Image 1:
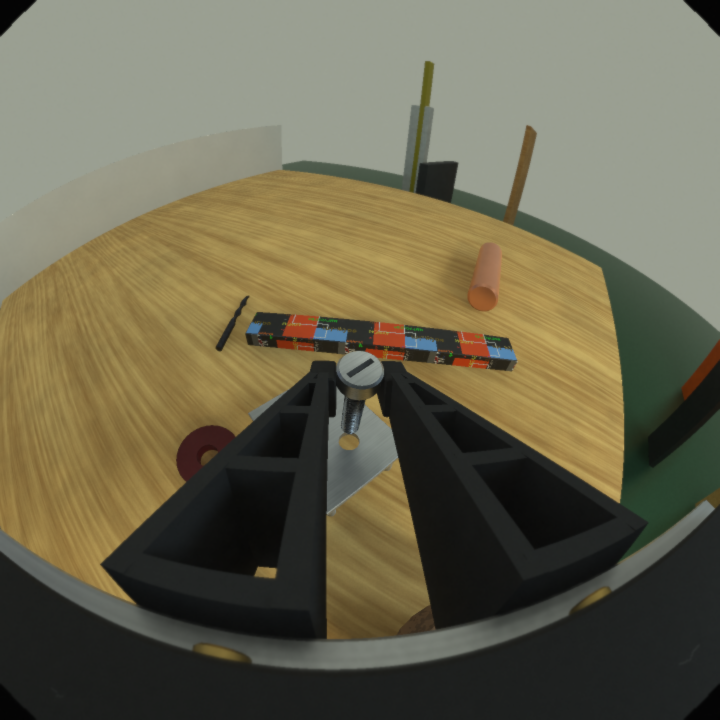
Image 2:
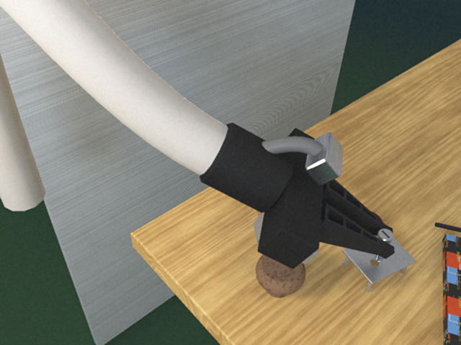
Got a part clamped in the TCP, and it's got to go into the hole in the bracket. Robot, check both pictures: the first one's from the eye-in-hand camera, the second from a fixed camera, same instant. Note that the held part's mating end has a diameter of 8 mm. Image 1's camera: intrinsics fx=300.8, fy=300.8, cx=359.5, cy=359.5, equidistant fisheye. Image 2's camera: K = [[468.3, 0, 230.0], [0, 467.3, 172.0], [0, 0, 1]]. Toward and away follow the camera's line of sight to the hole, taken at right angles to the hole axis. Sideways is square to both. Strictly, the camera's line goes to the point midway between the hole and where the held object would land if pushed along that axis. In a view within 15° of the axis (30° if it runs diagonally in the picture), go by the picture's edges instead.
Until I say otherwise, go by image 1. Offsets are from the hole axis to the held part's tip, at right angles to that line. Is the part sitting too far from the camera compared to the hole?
Yes
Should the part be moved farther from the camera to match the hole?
No
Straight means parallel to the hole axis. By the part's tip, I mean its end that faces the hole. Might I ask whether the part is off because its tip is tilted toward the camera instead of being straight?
No
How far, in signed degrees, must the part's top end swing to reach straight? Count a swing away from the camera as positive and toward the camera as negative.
+6°
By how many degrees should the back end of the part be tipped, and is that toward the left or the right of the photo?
3°, toward the left.
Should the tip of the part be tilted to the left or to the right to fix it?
The tip should be tilted to the right.
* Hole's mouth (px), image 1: [349, 440]
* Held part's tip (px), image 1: [349, 426]
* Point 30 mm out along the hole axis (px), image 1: [351, 401]
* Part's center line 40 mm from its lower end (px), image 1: [359, 371]
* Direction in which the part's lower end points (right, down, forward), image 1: [-0.11, 0.62, 0.78]
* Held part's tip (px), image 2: [379, 258]
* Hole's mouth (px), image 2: [374, 262]
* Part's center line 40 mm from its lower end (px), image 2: [385, 235]
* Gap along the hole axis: 7.8 mm
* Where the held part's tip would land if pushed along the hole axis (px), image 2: [377, 262]
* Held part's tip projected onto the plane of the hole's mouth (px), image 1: [349, 435]
